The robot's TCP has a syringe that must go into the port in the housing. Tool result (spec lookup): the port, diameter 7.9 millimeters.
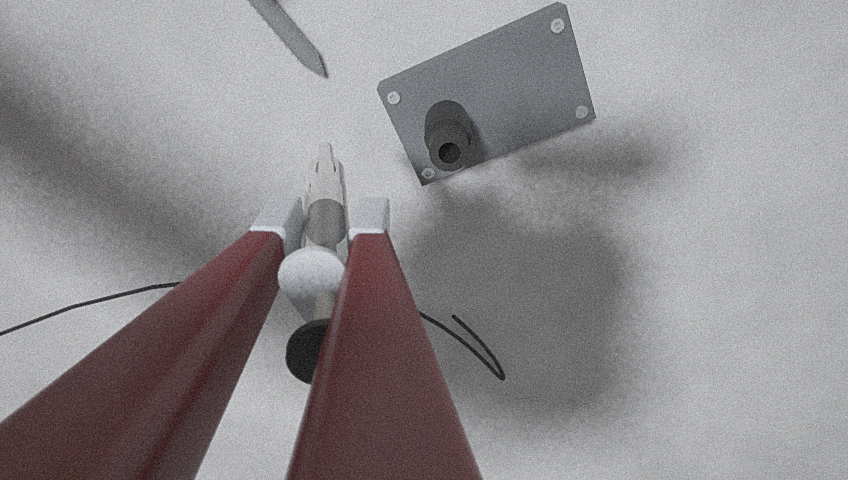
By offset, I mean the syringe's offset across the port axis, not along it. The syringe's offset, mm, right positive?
-40.8 mm
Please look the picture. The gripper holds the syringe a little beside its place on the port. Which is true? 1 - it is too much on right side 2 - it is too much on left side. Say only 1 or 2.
2
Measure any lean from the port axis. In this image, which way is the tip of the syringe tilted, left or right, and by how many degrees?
Left, 10 degrees
